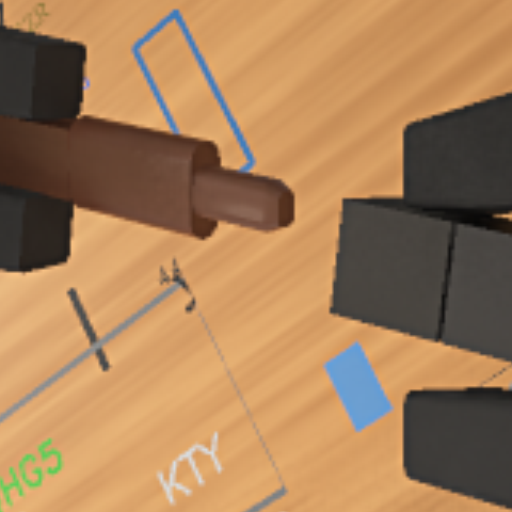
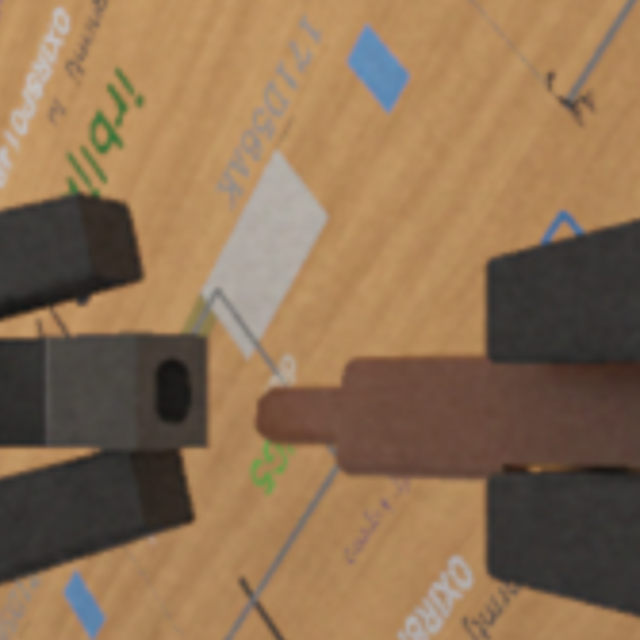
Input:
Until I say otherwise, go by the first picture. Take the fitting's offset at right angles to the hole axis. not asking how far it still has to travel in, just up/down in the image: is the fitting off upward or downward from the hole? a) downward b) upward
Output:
b
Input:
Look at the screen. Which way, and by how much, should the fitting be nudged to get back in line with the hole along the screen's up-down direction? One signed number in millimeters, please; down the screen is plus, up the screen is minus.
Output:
+2.0 mm
